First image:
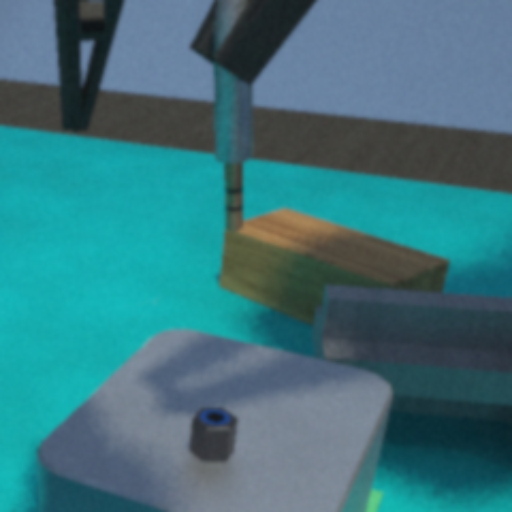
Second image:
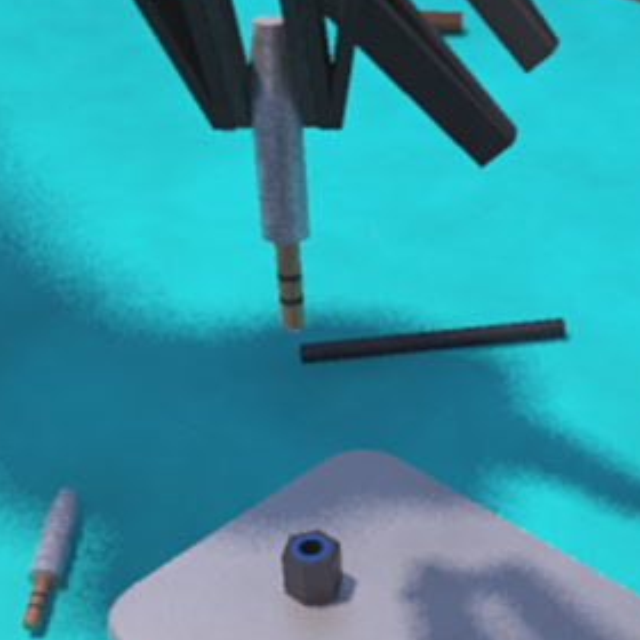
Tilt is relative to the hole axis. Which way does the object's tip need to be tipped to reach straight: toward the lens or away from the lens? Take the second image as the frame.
Away from the lens, by 7°.
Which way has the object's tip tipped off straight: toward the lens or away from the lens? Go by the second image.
Toward the lens, by 7°.
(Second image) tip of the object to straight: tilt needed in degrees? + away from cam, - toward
+7°
